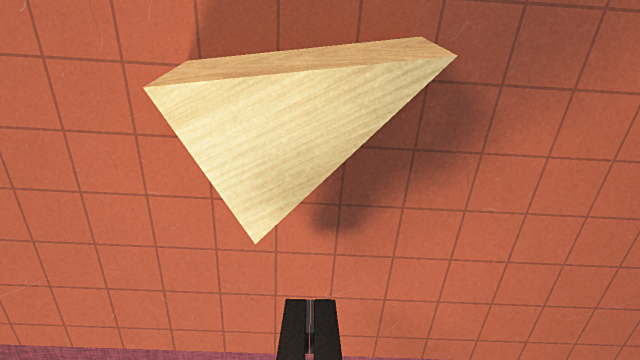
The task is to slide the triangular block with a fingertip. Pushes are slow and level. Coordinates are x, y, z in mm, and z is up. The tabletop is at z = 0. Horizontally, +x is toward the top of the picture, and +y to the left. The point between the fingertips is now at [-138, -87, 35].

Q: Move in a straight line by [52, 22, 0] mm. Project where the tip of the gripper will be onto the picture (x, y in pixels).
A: [241, 197]

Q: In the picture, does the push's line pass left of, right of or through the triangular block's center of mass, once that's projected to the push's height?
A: Left of it

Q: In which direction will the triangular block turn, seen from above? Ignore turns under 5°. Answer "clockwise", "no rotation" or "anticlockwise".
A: clockwise

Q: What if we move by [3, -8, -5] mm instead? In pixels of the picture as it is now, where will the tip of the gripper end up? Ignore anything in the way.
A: [328, 294]

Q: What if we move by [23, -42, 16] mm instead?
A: [434, 296]
